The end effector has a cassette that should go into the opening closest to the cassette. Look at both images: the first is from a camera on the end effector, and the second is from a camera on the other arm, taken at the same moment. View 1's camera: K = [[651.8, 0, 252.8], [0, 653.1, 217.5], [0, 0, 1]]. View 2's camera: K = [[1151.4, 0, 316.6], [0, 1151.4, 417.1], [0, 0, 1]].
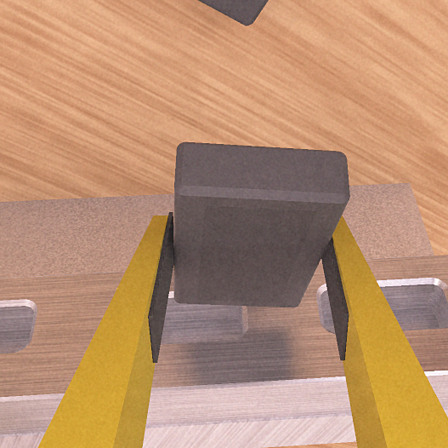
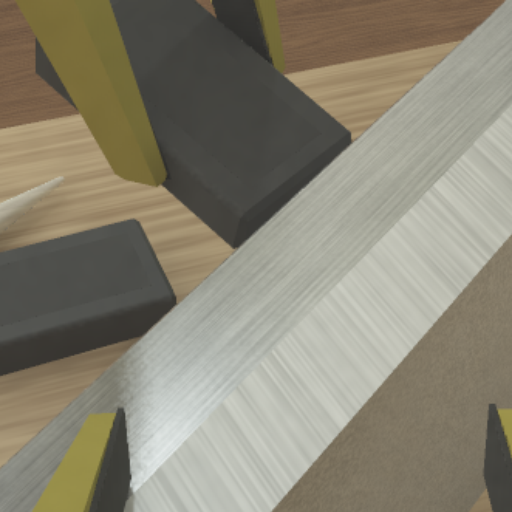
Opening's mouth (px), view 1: (177, 316)
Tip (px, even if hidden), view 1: (237, 286)
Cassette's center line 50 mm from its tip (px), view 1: (257, 197)
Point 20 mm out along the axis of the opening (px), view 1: (171, 273)
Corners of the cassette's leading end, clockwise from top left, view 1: (180, 268), (293, 272), (294, 304), (178, 300)
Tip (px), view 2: (297, 194)
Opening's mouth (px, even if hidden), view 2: (305, 275)
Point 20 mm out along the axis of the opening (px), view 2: (225, 234)
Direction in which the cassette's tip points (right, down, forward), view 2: [0.73, 0.66, -0.16]
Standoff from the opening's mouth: 14.5 mm
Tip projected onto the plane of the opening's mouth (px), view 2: (355, 221)
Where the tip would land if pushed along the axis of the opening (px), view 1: (238, 316)
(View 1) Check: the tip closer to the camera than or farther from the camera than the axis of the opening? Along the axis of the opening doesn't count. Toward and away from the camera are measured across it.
Closer
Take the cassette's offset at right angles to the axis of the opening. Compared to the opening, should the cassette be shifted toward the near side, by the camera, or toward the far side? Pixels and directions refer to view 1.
Toward the far side, 2.2 mm.
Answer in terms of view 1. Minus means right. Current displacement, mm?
-17.8 mm
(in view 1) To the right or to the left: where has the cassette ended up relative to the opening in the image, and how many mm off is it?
To the right, 17.8 mm
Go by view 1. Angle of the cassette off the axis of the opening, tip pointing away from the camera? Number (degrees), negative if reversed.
16
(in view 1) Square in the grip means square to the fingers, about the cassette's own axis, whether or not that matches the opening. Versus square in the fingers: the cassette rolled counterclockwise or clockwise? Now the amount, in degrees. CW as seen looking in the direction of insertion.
Clockwise, 1 degree
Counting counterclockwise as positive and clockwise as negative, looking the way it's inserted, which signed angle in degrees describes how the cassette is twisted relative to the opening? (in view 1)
-3°
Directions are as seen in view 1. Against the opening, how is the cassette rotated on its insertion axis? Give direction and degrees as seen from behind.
Clockwise 3°
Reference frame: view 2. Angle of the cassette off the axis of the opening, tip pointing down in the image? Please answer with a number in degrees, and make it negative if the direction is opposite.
15
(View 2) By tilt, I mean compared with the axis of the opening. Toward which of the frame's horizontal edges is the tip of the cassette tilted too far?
Toward the bottom edge
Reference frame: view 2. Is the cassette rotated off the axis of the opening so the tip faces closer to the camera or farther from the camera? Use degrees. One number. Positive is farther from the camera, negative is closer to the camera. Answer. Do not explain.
8
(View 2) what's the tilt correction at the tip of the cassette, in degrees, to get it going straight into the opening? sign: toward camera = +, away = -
+8°
